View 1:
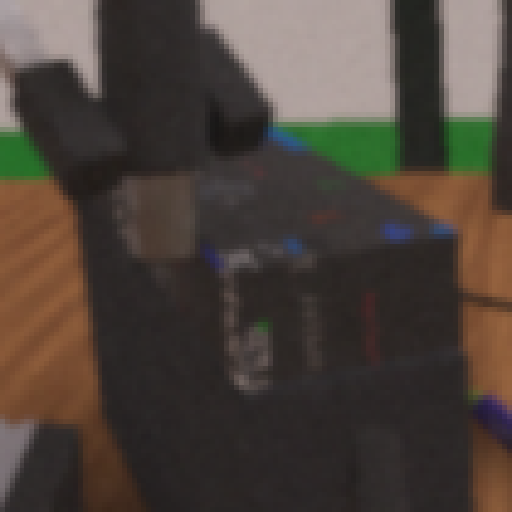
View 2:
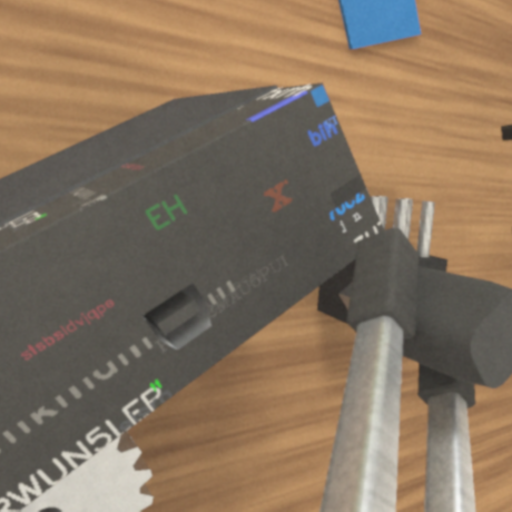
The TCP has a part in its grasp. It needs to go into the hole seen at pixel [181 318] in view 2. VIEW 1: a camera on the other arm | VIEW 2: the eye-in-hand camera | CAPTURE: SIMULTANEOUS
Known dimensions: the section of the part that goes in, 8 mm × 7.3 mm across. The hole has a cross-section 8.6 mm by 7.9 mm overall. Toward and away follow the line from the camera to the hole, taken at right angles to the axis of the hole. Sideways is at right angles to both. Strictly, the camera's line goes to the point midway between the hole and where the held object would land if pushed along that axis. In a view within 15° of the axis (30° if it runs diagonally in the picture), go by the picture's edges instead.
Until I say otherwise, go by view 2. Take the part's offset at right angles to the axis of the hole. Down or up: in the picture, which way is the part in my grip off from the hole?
up
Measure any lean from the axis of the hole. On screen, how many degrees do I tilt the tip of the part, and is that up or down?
2°, up
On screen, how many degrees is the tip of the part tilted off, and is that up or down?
2°, down
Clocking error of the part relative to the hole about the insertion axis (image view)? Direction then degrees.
CCW 3 deg
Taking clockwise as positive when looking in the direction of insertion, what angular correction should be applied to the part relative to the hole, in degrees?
3°
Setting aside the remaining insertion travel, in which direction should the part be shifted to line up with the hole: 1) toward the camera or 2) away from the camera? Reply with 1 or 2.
1
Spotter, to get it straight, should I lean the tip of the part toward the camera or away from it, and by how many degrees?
Toward the camera, 3°
